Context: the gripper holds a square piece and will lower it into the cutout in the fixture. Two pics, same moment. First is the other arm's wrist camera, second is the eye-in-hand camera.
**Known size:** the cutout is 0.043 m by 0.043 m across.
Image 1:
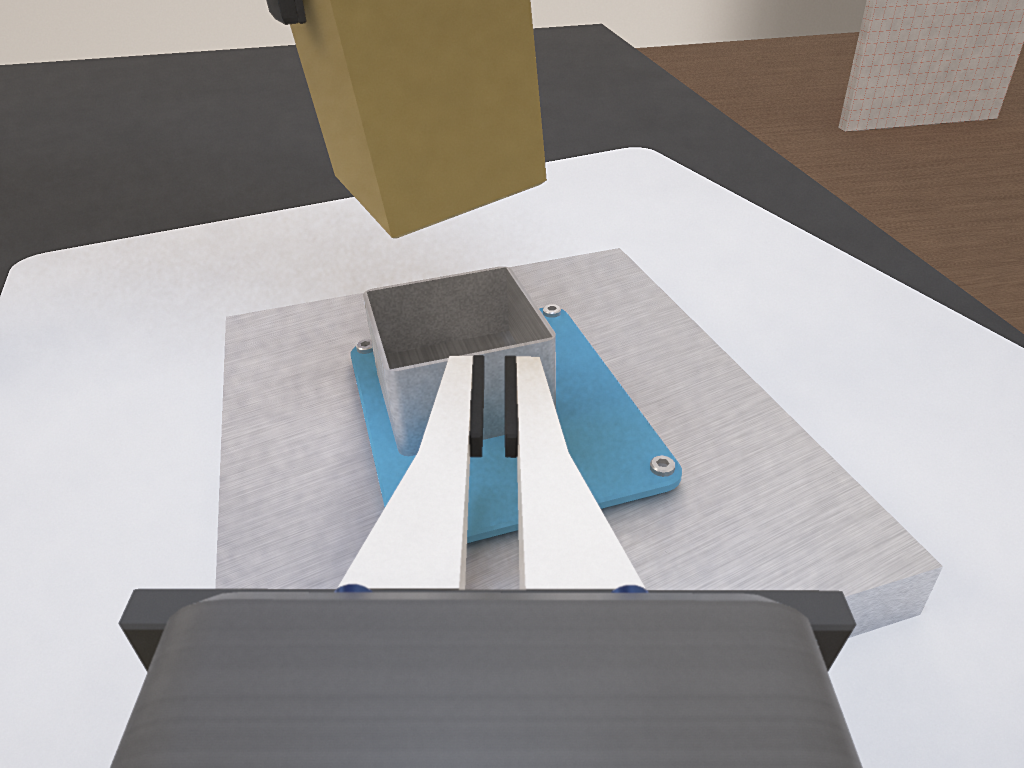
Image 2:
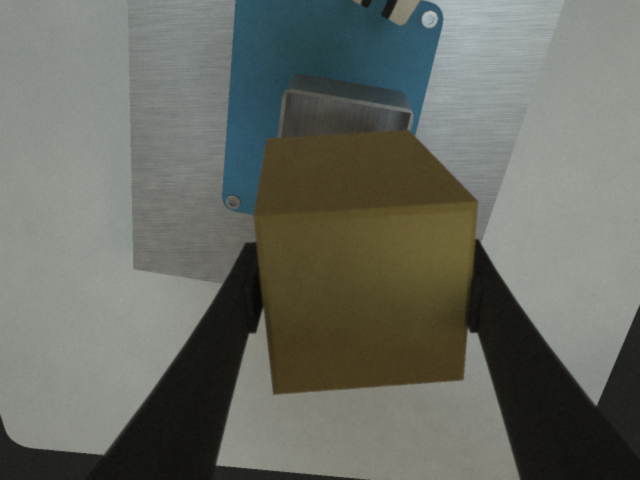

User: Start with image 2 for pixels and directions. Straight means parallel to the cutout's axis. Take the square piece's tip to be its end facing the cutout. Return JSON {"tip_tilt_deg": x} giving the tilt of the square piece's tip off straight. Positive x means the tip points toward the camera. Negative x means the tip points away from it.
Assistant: {"tip_tilt_deg": -4}
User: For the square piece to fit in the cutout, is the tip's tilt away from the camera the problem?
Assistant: Yes
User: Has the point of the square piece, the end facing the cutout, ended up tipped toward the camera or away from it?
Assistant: Away from it
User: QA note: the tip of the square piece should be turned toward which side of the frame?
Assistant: Right
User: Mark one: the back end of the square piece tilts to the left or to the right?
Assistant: right
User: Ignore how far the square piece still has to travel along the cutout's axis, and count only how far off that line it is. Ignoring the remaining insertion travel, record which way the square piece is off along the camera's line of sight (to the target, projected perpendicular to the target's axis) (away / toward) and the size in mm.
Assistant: Toward, 1.7 mm
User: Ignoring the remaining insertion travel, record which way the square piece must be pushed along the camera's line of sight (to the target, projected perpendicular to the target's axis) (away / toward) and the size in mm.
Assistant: Away, 1.7 mm
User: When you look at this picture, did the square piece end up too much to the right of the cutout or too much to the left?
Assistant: right
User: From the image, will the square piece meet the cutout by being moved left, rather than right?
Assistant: Yes
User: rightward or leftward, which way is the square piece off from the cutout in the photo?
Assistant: rightward
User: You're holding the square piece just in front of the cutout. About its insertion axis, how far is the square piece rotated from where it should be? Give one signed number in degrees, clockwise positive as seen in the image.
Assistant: -12°
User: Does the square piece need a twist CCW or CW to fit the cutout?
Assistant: It needs a 12° twist CW.
